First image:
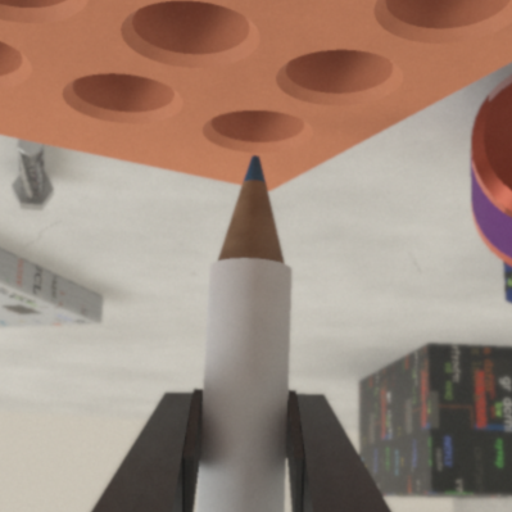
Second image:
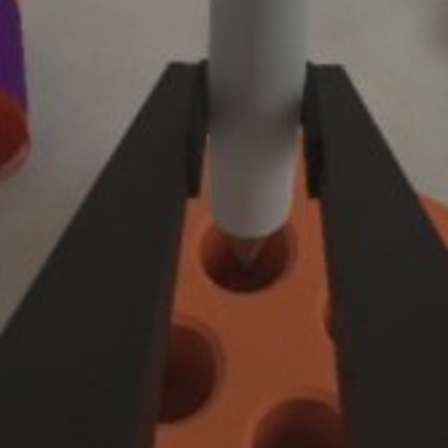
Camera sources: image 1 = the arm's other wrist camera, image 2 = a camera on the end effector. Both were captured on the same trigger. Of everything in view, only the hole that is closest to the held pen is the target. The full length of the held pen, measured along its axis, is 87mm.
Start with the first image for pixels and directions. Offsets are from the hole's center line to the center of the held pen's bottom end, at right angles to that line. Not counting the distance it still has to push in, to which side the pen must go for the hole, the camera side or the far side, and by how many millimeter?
To the far side, 5.6 mm.
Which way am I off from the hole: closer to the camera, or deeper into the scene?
Closer to the camera.
